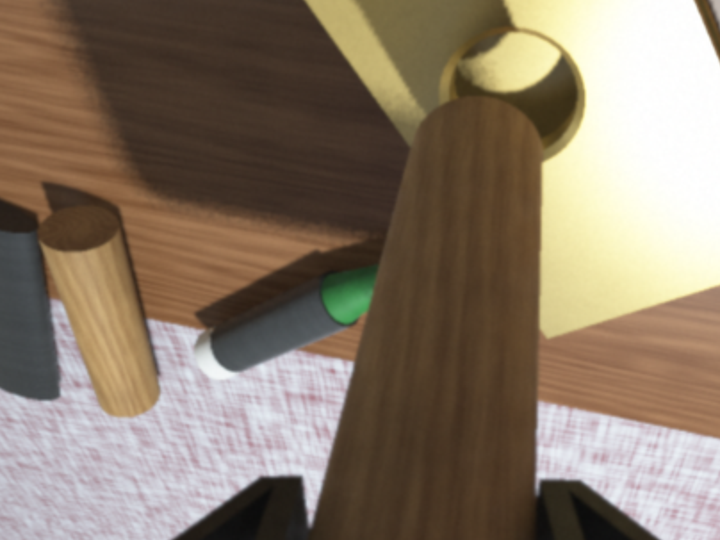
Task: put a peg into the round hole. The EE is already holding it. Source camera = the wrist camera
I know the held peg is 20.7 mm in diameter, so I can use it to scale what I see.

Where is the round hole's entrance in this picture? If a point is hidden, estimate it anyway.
[510, 102]

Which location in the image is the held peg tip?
[476, 158]

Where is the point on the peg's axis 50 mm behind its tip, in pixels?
[441, 409]

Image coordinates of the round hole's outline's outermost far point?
[492, 157]

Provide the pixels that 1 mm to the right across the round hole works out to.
5.9

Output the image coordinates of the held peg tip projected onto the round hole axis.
[496, 149]

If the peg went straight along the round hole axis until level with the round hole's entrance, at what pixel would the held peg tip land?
[492, 111]

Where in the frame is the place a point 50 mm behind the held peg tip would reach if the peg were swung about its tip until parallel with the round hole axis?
[395, 395]

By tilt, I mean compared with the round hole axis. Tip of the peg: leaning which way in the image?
Left

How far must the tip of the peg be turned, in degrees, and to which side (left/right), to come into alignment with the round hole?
5.9 degrees, right

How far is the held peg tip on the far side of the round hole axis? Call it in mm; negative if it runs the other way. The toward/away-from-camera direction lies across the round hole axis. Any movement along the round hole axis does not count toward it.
+2.5

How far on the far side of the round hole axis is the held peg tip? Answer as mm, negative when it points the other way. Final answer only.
+2.5

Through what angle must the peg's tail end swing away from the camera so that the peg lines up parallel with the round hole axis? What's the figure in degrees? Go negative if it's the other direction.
-0.2
